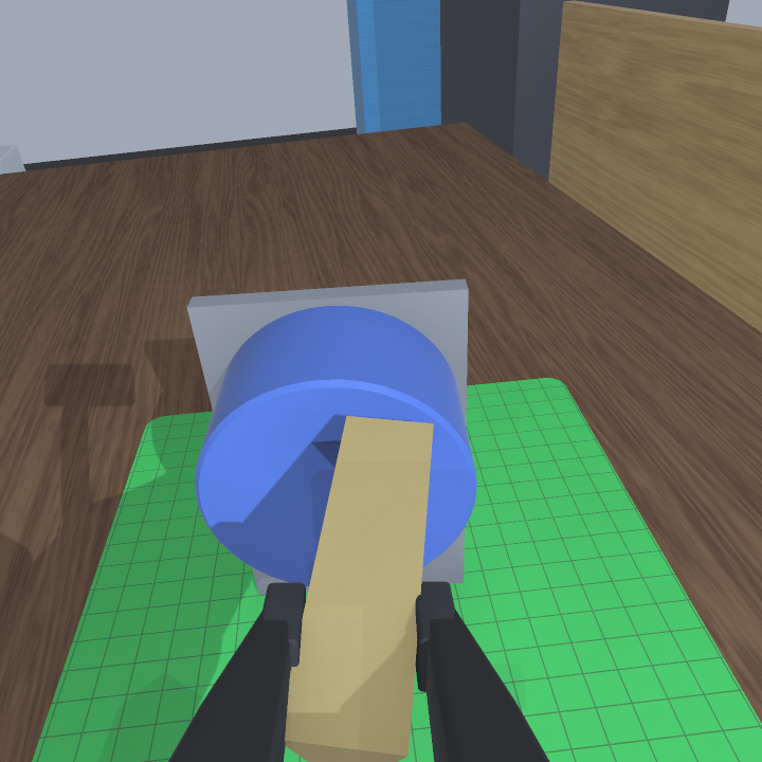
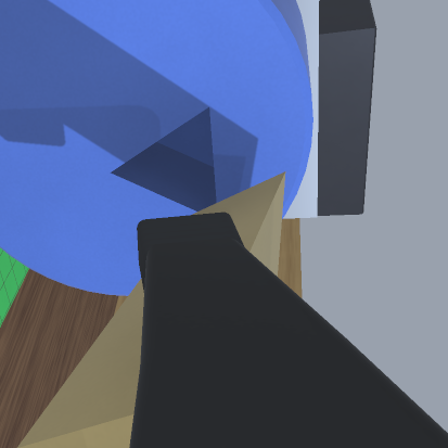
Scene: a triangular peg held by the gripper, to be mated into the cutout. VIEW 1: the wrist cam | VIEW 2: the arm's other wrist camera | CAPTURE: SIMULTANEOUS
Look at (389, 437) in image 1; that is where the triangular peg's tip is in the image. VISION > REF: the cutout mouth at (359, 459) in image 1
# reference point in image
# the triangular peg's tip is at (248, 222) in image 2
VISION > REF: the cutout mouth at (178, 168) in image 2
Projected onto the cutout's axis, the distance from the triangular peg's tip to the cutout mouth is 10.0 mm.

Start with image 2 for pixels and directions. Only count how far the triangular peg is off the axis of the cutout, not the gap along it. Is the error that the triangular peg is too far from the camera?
Yes
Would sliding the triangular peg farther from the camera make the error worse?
Yes
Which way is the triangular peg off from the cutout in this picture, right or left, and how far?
Right, 18.5 mm
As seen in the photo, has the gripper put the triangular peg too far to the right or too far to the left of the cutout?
It has put it too far to the right.
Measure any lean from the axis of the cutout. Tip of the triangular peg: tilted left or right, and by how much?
Right by 9°
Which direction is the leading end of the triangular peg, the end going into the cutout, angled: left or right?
right
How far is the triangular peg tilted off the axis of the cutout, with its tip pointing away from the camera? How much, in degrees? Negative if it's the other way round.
7
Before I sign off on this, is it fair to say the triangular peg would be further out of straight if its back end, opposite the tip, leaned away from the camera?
No
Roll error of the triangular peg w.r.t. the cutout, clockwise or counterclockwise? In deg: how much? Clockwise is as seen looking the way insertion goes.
Clockwise, 5 degrees
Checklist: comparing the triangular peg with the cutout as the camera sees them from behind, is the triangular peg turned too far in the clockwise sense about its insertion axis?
Yes
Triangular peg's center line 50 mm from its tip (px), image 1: (368, 584)
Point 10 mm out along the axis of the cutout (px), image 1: (359, 480)
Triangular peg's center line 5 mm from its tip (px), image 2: (244, 230)
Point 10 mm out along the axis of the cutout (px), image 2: (172, 186)
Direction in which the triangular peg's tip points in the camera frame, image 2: [0.41, -0.40, 0.82]
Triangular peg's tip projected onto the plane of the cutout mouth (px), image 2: (250, 203)
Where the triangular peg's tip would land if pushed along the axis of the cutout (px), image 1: (388, 417)
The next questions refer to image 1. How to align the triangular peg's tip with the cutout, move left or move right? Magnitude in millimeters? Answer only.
Left, 9.5 mm
